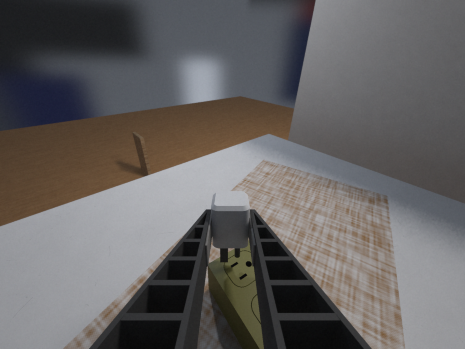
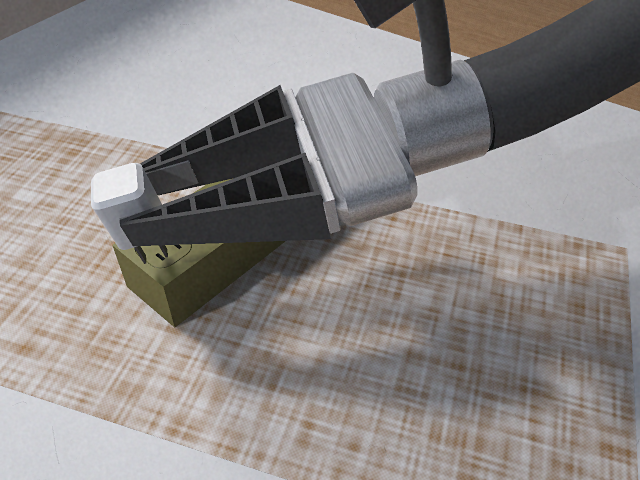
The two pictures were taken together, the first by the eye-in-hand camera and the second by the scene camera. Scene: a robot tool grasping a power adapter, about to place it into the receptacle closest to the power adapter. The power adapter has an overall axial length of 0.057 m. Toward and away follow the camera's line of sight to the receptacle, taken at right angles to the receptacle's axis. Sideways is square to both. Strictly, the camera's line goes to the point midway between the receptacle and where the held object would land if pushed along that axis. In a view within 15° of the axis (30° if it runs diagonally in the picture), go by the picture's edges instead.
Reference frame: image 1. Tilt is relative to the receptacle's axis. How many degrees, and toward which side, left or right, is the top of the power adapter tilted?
3 degrees, left
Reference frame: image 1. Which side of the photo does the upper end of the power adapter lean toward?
The left.
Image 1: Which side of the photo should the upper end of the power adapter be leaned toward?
The right.
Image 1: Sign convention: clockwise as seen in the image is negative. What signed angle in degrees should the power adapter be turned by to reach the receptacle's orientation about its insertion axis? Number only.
34
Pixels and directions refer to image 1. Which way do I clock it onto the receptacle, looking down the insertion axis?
Counterclockwise
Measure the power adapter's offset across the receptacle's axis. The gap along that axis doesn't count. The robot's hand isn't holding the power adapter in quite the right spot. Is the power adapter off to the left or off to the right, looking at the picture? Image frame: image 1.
It's off to the left.
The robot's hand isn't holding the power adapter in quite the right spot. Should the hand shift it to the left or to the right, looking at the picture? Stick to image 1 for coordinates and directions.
It should shift it to the right.
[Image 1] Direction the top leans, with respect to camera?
Away from the camera.
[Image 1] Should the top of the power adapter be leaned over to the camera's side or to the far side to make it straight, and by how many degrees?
To the camera's side, 10 degrees.
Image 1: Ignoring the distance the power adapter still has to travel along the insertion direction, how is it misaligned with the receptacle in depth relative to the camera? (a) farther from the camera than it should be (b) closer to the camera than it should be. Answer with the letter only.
a
